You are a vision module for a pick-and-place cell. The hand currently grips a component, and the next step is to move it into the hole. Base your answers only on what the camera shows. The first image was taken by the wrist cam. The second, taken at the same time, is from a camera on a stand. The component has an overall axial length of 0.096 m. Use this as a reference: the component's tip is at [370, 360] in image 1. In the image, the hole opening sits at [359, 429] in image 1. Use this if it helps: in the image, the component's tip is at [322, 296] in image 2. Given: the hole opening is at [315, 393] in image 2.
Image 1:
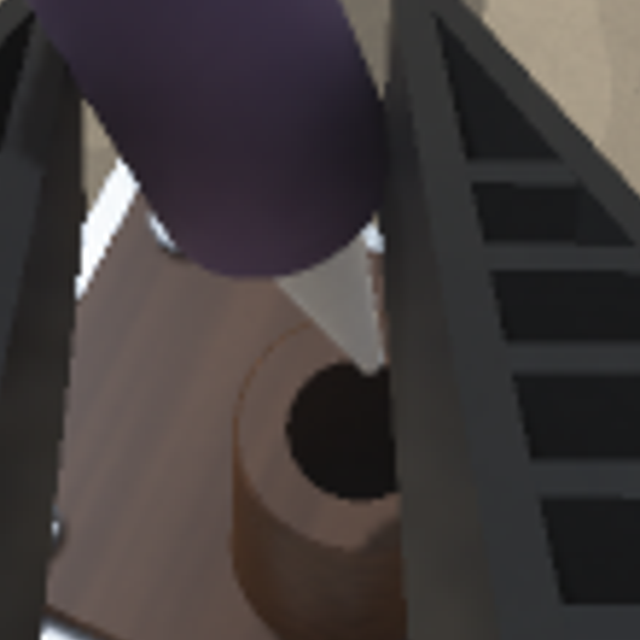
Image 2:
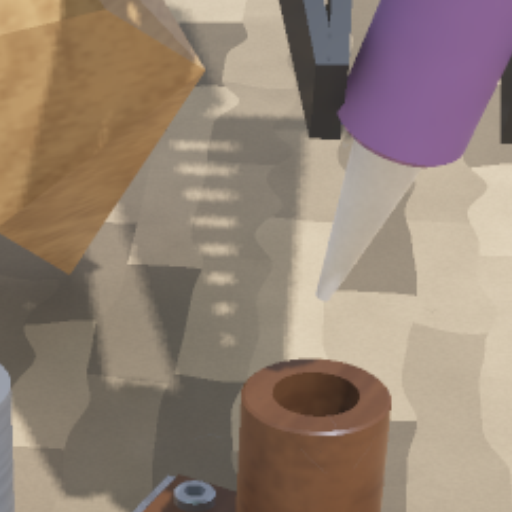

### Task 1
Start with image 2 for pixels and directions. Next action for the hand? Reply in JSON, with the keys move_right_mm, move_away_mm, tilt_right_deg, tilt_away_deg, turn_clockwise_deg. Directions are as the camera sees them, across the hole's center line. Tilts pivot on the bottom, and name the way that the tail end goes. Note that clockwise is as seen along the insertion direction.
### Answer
{"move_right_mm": 0.0, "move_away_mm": 0.2, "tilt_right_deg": -17, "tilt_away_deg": 7, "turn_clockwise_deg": 0}
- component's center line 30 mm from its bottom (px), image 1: [255, 130]
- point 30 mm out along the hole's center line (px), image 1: [384, 276]
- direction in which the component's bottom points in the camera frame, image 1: [0.25, 0.56, 0.79]
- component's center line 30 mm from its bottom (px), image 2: [415, 93]
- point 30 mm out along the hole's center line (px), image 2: [331, 179]
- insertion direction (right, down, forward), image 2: [0.04, 0.83, 0.55]
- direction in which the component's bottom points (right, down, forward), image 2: [-0.22, 0.70, 0.67]
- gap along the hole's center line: 14.3 mm
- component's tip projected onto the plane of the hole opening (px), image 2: [315, 394]
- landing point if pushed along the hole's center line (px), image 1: [359, 427]
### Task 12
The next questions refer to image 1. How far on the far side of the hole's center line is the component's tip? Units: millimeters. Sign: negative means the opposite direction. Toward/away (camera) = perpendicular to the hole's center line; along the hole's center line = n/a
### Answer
0.2
